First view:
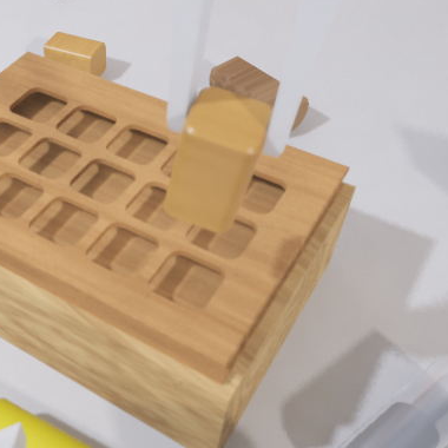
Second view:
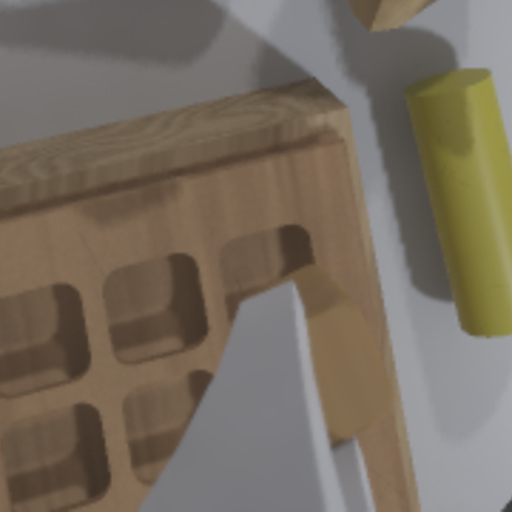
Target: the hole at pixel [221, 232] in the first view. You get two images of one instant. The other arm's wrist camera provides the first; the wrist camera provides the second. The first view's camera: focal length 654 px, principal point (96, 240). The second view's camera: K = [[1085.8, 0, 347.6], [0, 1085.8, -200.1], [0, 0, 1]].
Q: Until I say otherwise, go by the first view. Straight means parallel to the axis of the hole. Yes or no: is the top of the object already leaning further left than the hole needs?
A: no
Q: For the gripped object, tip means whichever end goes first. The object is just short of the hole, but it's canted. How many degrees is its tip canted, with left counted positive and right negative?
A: +7.7°
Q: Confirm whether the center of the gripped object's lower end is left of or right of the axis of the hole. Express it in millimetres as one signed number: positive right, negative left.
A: -5.0
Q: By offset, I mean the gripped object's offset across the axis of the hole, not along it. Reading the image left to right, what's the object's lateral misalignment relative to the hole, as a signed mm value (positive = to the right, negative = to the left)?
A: -5.0 mm
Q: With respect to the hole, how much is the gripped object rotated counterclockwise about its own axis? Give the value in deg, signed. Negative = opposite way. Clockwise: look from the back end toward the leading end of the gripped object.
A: 12.0
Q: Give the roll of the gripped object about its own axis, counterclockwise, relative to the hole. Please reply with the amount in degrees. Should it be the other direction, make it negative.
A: 12.0
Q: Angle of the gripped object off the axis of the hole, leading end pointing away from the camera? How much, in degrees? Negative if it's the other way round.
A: 3.0
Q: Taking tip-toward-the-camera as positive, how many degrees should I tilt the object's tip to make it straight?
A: 3.0 degrees
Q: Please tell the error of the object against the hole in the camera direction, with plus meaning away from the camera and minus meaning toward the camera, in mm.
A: -17.4 mm
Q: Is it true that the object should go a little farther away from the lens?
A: Yes
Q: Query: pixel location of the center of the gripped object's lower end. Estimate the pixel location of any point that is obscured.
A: (203, 201)
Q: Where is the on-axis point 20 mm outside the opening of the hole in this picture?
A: (231, 172)
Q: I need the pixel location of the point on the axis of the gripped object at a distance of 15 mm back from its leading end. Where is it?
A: (220, 149)
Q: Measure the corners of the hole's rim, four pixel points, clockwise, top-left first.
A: (209, 203), (261, 225), (235, 263), (181, 239)
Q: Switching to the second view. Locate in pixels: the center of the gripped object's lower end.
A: (295, 332)
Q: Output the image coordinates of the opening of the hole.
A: (155, 308)
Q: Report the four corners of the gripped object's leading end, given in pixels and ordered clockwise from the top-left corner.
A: (232, 308), (319, 263), (358, 355), (270, 403)
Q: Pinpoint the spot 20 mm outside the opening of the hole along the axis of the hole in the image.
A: (160, 362)
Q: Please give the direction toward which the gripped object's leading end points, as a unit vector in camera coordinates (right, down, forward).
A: [-0.17, 0.23, 0.96]
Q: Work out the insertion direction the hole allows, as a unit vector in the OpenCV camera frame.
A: [-0.20, 0.09, 0.97]
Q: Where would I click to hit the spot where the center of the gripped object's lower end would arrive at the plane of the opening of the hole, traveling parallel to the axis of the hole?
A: (268, 266)
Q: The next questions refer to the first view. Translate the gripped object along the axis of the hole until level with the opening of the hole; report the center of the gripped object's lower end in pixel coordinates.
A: (193, 283)
